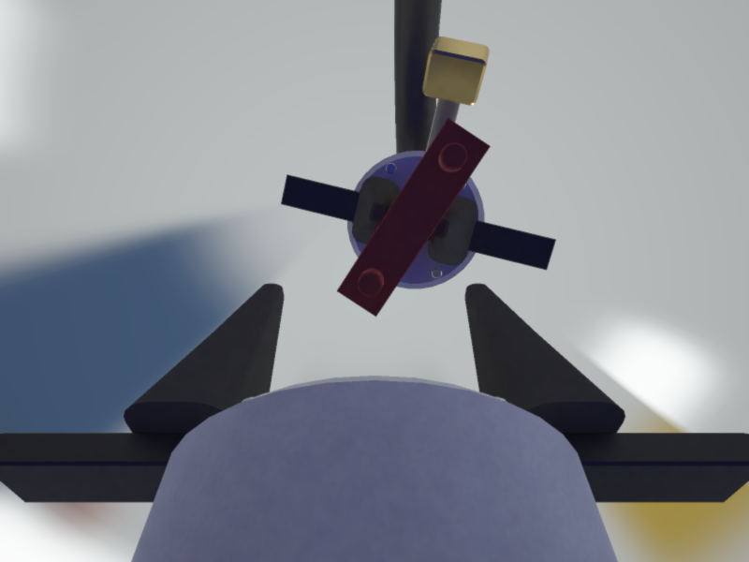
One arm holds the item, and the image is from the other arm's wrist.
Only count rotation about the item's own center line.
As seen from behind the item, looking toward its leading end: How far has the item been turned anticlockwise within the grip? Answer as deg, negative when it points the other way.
19.4

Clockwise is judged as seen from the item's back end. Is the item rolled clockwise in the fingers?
no

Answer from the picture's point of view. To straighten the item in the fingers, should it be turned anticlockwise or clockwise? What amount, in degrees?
anticlockwise, 19.4°

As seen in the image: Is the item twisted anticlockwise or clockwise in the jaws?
clockwise
